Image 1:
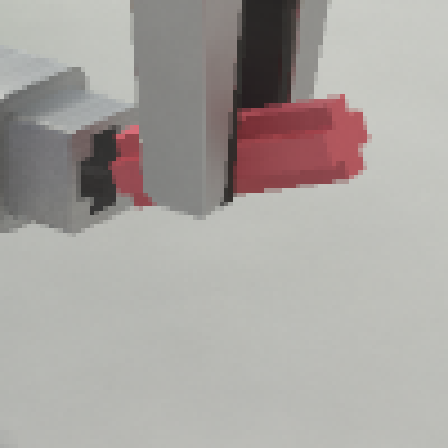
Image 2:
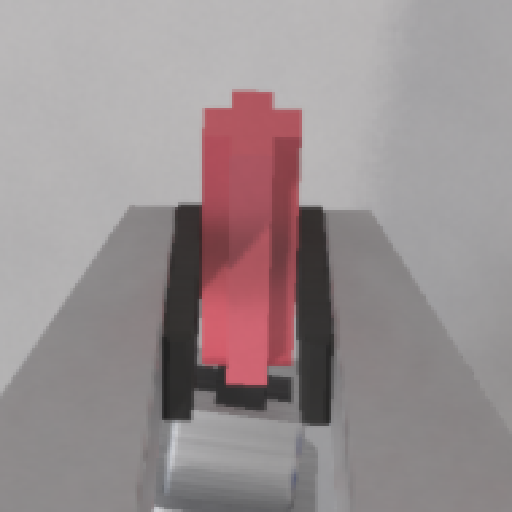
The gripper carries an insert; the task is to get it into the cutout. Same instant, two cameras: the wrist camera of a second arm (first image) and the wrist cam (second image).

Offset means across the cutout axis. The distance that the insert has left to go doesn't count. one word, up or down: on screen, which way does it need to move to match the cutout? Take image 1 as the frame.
down
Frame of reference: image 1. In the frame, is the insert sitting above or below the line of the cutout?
Above
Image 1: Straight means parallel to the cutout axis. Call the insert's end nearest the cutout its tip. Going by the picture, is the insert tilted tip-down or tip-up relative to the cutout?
tip-down
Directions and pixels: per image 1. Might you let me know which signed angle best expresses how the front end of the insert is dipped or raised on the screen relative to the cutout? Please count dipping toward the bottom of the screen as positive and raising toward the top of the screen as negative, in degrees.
+20°
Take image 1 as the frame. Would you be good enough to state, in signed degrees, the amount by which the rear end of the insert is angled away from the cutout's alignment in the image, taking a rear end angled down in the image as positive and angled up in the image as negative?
-20°
